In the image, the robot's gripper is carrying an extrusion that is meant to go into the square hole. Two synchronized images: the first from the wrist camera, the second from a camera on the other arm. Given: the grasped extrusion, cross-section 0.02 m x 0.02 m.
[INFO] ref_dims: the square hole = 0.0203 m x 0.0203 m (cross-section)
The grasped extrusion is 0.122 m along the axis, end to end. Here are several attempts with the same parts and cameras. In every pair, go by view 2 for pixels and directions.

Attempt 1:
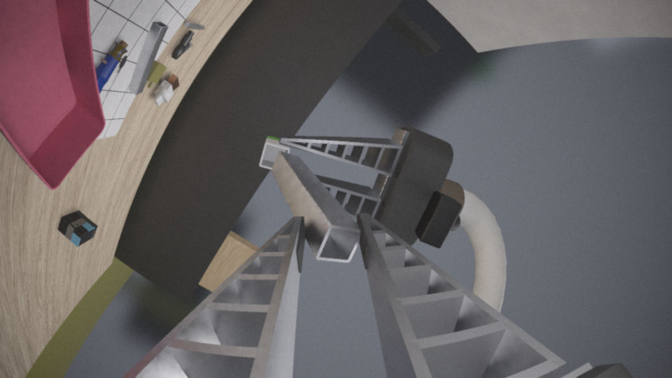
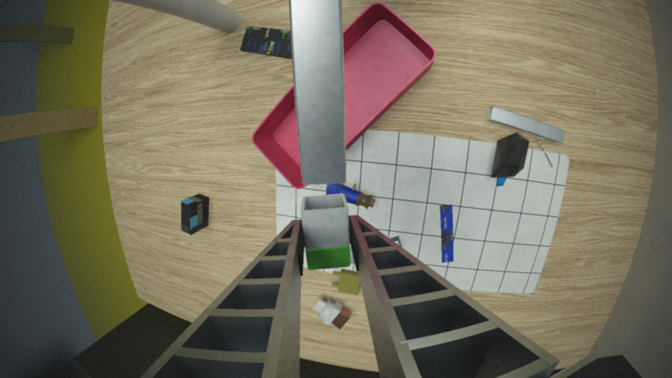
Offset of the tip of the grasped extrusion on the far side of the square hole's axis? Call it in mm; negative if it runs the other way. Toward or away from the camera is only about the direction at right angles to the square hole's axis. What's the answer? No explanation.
-9.9
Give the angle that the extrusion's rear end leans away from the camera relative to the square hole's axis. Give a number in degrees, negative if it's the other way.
-12
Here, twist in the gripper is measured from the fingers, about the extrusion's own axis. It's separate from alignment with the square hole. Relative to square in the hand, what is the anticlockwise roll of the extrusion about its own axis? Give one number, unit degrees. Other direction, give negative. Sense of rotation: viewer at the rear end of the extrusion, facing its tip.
-26
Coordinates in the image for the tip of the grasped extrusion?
(324, 174)
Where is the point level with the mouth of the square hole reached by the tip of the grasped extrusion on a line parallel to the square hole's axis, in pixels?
(327, 208)
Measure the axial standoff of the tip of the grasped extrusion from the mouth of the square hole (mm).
17.4

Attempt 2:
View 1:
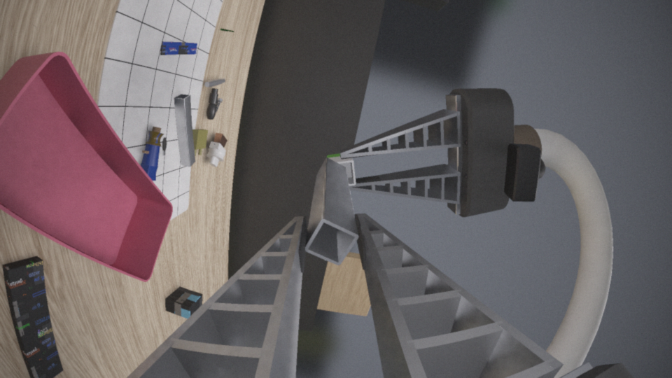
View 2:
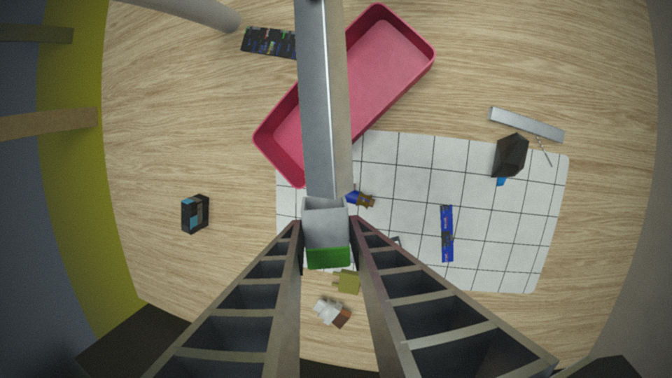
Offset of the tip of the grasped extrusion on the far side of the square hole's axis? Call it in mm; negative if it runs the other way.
9.3
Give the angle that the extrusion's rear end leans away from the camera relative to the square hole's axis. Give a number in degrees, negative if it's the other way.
1
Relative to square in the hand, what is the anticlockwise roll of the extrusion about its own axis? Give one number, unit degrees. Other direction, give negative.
-31
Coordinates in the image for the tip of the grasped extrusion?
(330, 192)
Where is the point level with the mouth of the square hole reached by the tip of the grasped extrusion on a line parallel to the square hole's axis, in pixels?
(330, 195)
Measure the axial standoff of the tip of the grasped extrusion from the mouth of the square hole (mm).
2.0

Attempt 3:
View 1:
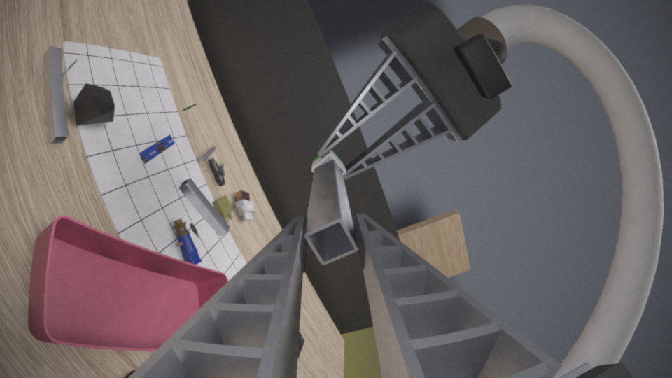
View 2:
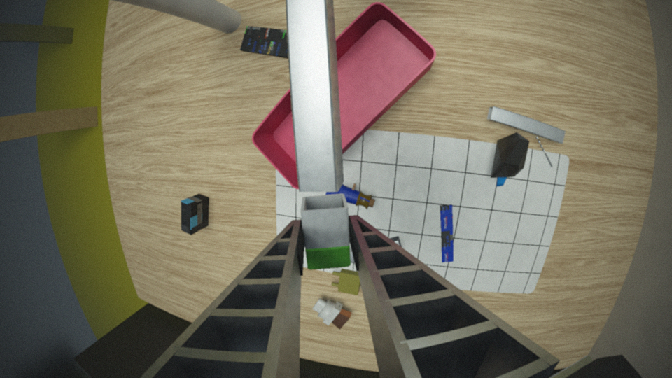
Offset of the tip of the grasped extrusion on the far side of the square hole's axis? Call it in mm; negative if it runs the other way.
-0.1
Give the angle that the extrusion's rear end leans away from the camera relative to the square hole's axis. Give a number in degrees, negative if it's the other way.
0
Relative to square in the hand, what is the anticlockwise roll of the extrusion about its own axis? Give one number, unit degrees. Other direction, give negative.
24
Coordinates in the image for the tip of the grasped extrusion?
(322, 185)
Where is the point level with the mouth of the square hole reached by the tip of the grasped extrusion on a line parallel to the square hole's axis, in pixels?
(323, 202)
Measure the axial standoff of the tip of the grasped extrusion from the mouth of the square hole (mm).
8.9

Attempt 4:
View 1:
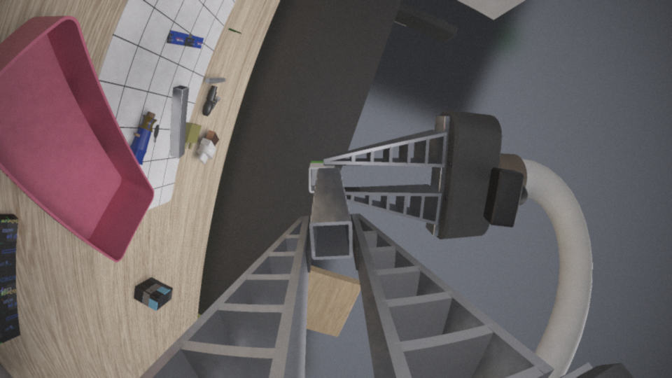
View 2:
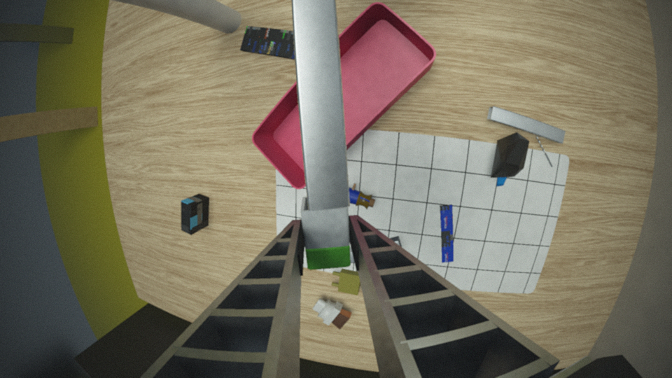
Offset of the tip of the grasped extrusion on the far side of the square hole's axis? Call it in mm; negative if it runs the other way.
-6.2
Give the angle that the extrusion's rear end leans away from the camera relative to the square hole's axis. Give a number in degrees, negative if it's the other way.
0
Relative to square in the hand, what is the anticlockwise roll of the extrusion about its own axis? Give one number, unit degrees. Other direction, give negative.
0
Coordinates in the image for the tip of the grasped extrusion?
(327, 202)
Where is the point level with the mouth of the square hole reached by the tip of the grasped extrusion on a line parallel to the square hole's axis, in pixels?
(327, 205)
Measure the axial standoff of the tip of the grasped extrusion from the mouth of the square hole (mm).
2.0

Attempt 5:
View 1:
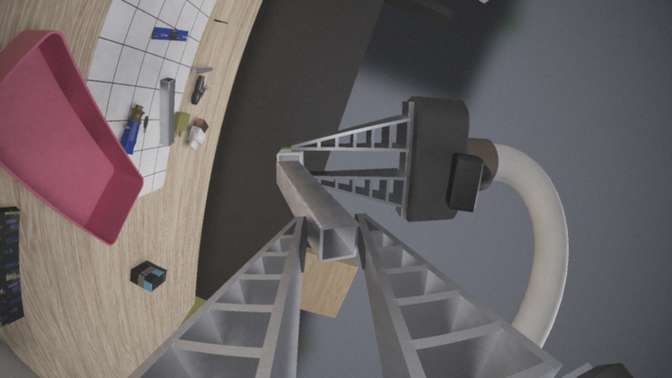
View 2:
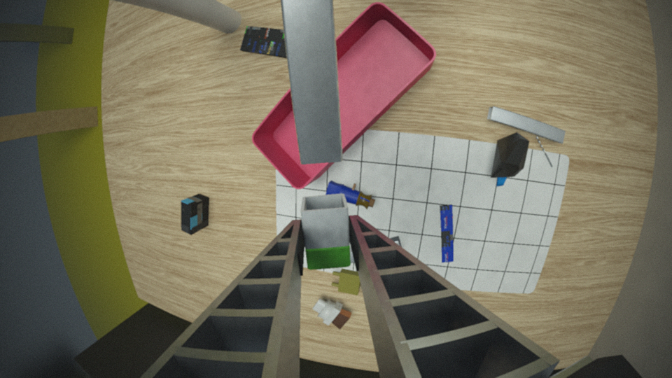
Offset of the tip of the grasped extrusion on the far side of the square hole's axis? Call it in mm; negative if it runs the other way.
-1.7
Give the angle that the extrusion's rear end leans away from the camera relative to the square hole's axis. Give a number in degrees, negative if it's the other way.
-19
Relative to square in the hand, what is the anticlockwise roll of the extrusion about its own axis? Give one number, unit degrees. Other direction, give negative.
-6
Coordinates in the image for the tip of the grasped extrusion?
(321, 153)
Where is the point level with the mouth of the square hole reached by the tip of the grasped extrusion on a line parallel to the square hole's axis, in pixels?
(325, 203)
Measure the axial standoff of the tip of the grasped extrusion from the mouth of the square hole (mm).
26.4
